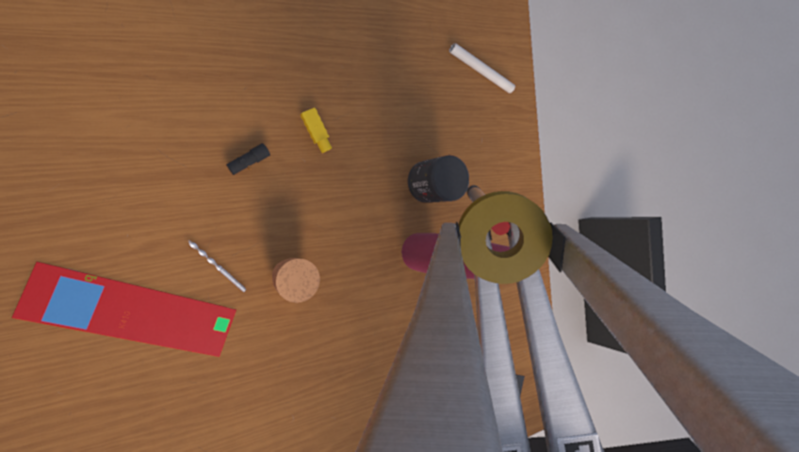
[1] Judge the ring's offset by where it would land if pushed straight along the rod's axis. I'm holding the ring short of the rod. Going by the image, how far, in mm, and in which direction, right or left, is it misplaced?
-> 1.9 mm, left
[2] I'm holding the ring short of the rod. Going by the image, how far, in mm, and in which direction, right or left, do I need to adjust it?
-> 1.9 mm, right
